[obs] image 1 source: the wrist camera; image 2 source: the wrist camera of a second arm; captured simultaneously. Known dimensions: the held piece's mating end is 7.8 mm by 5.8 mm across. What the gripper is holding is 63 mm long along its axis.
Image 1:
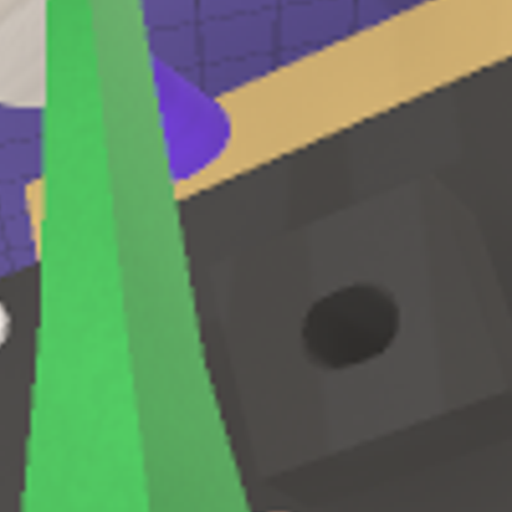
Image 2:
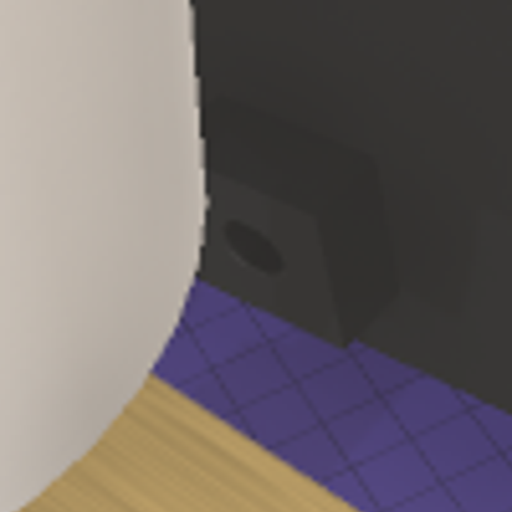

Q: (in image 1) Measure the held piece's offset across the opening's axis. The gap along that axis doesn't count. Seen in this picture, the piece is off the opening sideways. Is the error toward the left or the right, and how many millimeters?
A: Toward the left, 2.6 mm

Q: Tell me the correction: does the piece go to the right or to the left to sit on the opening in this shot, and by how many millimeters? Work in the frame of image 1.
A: To the right, 2.6 millimeters

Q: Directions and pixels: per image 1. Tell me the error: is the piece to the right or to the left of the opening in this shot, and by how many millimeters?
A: To the left, 2.6 millimeters

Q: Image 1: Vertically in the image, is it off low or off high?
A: High

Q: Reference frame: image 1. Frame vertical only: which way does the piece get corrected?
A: Toward the bottom

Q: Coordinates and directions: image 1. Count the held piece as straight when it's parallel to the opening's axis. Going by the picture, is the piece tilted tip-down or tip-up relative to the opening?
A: tip-up

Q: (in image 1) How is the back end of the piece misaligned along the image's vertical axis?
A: Tilted down

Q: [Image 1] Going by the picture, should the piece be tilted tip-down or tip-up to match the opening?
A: tip-down

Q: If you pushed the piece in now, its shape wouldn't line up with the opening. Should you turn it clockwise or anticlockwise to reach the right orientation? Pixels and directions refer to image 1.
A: Turn it clockwise.

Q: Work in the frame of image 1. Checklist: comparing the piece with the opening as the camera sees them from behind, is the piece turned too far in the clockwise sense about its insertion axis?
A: No

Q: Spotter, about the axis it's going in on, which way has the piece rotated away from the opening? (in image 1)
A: Counterclockwise
